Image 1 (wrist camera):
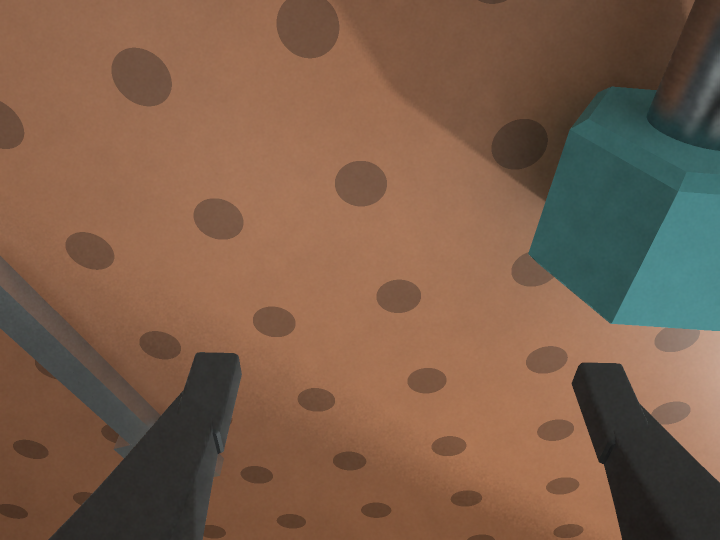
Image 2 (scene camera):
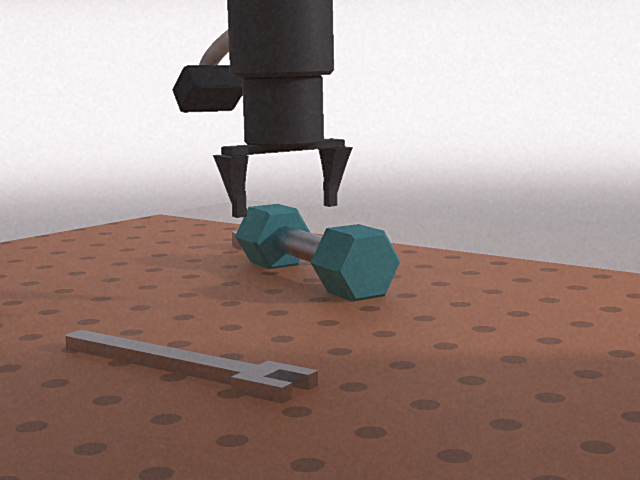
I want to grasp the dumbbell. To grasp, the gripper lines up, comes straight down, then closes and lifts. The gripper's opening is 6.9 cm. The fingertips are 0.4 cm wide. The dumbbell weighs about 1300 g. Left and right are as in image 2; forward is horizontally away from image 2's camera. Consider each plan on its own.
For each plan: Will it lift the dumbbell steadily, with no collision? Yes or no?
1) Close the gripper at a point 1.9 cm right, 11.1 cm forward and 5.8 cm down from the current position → Yes
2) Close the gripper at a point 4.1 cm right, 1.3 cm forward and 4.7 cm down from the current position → No
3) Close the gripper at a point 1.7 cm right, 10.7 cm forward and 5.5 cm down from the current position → Yes
